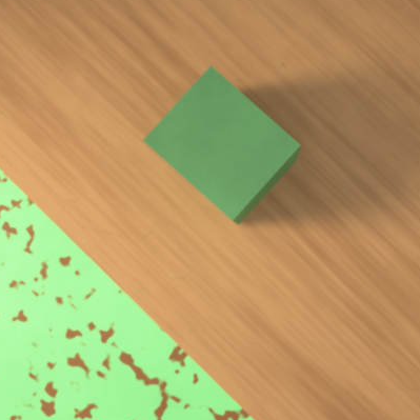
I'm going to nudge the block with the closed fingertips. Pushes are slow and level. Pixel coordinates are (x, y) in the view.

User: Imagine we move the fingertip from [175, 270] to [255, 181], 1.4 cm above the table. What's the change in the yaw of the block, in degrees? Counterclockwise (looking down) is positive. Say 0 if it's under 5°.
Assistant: 41
